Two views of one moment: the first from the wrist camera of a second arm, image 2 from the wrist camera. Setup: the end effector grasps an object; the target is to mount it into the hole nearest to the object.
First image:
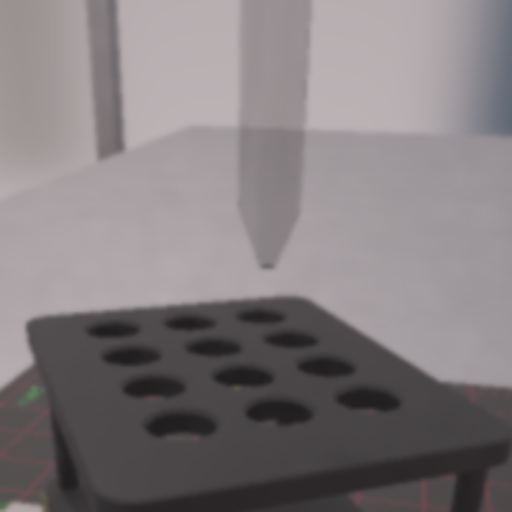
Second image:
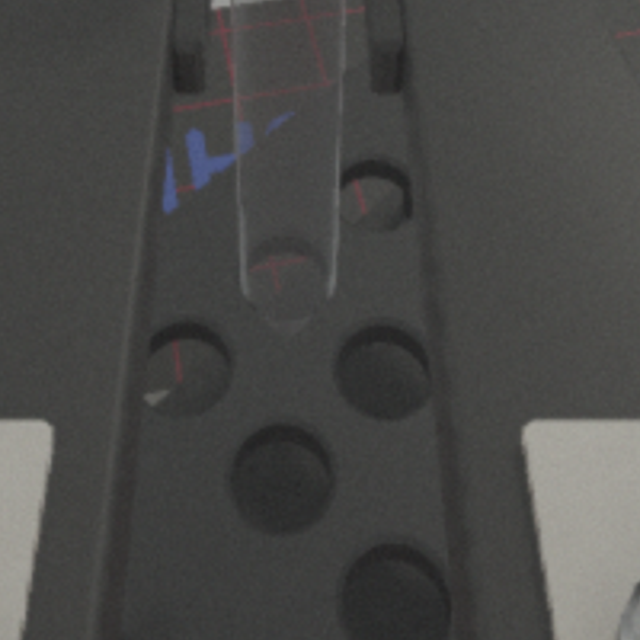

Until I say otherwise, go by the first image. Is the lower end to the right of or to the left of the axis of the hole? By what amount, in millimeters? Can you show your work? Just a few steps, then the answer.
Lower end at (267, 267), hole at (279, 410)
Gap along the axis ≈ 23.1 mm
Pushed straight in, it lands at (263, 405)
Its miss has a component of 16.5 px to the left
Scale that way ≈ 5.92 px/mm
Offset = 16.5 / 5.92 = 2.8 mm
=> Left, 2.8 mm

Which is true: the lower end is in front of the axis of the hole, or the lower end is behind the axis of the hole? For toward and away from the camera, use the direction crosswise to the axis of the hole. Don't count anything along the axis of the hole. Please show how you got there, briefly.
The first image: lower end at (267, 267), hole at (279, 410)
The second image: lower end at (288, 324), hole at (281, 473)
Let g be the gap along the axis, d the offset away from the first image's camera, and s the offset to the right in the first image
s ≈ -2.8 mm
In the first image it looks 21.9 mm out along the axis: 0.92 g + 0.4 d = 21.9
In the second image it looks 0.8 mm across the axis (right is positive): 0.94 d + 0.35 s = 0.8
Solving: g = 23.0 mm, d = 1.9 mm
=> Behind
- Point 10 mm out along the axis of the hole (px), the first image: (281, 352)
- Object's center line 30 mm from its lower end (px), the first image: (274, 43)
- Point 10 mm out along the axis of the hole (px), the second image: (281, 425)
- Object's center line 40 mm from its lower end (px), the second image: (288, 54)
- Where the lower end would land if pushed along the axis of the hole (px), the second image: (288, 442)
